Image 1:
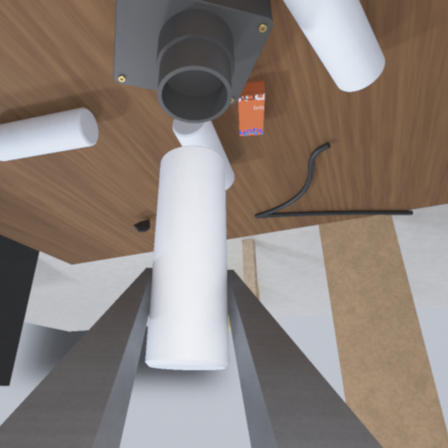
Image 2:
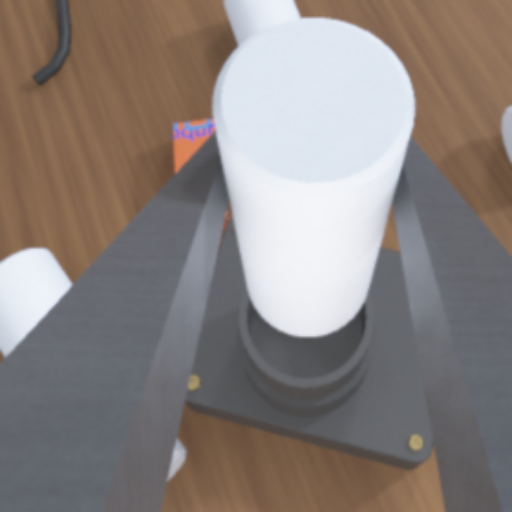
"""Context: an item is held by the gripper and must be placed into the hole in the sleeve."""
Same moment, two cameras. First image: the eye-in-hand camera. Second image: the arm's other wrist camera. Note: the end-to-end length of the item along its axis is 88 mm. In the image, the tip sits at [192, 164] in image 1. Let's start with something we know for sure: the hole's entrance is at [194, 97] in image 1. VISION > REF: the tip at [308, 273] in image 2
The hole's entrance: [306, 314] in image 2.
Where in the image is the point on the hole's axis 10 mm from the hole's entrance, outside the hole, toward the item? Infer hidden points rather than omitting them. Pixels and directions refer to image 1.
[194, 111]

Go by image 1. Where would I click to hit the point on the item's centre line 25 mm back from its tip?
[191, 211]

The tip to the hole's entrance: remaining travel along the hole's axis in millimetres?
43.5 mm

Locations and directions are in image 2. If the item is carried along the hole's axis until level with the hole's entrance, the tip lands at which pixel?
[307, 319]

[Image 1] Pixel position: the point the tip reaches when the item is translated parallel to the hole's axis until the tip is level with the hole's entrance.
[194, 95]

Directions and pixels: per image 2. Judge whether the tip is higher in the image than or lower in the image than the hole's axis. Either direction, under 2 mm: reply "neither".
neither

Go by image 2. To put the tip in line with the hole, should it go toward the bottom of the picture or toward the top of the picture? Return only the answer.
up

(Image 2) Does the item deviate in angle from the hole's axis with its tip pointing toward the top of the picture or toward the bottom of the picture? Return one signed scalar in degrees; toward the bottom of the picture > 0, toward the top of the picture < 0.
-0.6

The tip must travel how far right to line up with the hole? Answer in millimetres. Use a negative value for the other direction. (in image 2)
-0.2
